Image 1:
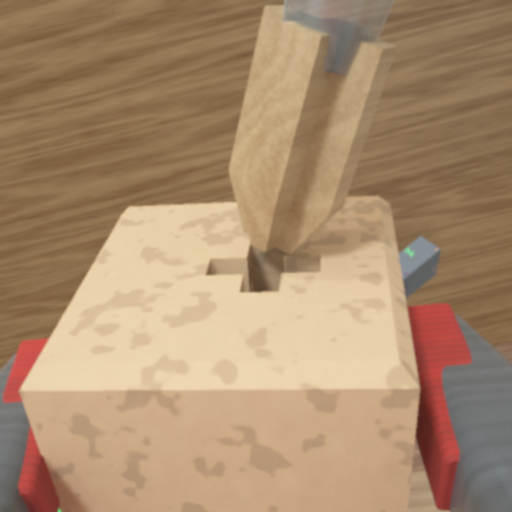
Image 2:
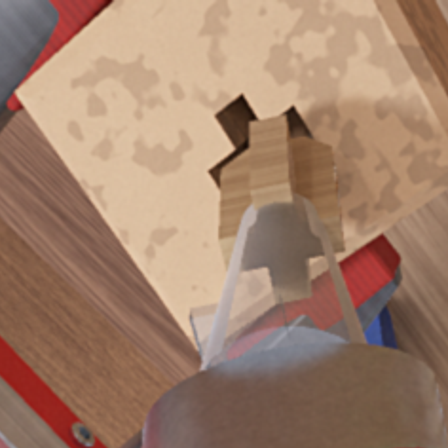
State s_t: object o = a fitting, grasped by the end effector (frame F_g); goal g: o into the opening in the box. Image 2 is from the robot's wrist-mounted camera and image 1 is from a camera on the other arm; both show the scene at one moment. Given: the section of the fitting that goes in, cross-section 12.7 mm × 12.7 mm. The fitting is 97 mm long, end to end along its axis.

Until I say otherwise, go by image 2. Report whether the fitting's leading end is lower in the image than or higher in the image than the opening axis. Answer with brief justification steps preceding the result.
Leading end at [278, 150], opening at [259, 155]
Gap along the axis ≈ 1.7 mm
Pushed straight in, it lands at [281, 147]
Its miss has a component of 7.9 px toward the top of the picture
Scale that way ≈ 9.18 px/mm
Offset = 7.9 / 9.18 = 0.9 mm
=> higher

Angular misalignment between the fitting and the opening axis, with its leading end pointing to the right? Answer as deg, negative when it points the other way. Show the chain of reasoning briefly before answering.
Leading end at [278, 150]
50 mm back along its center line: [288, 402]
If it were straight, that would be at [169, 264]
The difference has a component of 108.3 px to the right
At about 11.59 px/mm, that's 108.3 / 11.59 = 9.3 mm
Its back end leans asin(9.3 / 50) = 11° that way, so its leading end points to the left
=> -11

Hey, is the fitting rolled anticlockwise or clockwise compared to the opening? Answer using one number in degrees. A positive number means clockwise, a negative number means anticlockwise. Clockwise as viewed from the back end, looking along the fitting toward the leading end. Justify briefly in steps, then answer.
Across its leading end, its midline runs from [251, 156] to [305, 144]
Matched to the opening, that would run from [256, 166] to [300, 133]
So it's rolled about 25° clockwise
=> 25

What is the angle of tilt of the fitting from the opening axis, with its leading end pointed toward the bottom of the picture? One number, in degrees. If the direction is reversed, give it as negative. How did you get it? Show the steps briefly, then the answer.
Leading end at [278, 150]
50 mm back along its center line: [288, 402]
If it were straight, that would be at [169, 264]
The difference has a component of 141.2 px toward the bottom of the picture
At about 11.81 px/mm, that's 141.2 / 11.81 = 12.0 mm
Its back end leans asin(12.0 / 50) = 14° that way, so its leading end points toward the top of the picture
=> -14
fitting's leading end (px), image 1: [271, 240]
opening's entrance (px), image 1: [263, 265]
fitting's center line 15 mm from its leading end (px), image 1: [308, 106]
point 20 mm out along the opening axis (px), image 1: [251, 74]
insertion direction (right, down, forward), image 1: [0.09, 0.77, 0.63]
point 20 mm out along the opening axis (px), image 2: [223, 190]
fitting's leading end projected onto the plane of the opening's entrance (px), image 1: [271, 255]
